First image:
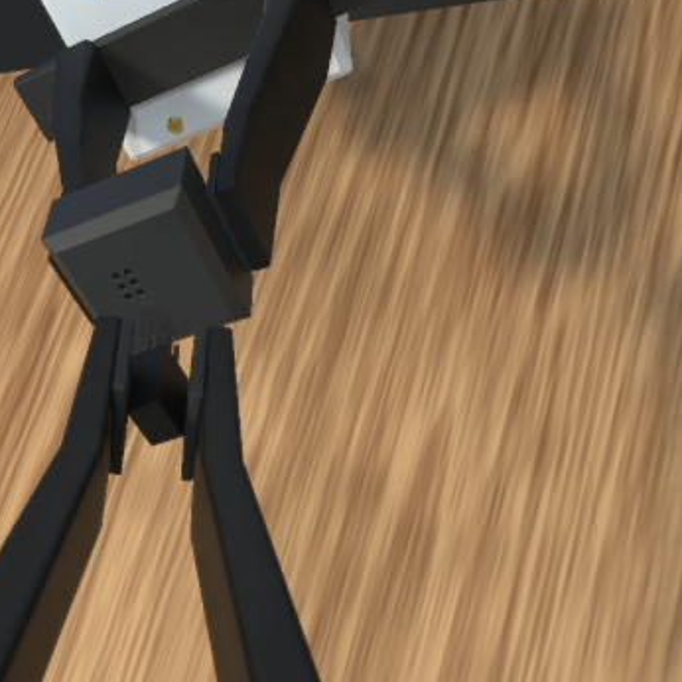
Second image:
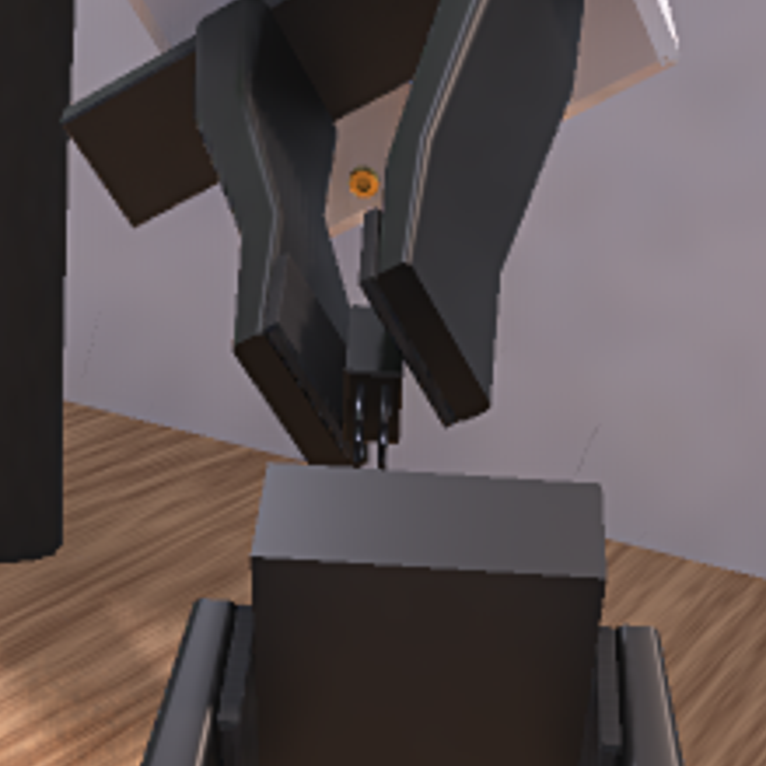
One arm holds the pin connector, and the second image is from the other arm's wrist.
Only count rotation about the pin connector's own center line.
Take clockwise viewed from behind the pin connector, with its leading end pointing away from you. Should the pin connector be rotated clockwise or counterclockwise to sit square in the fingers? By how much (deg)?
clockwise, 31.6 degrees

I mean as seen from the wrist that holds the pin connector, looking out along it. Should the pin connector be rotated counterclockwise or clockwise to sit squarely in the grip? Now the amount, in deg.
clockwise, 31.6 degrees

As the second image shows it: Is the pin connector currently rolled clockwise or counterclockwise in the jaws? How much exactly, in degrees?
clockwise, 31.6 degrees
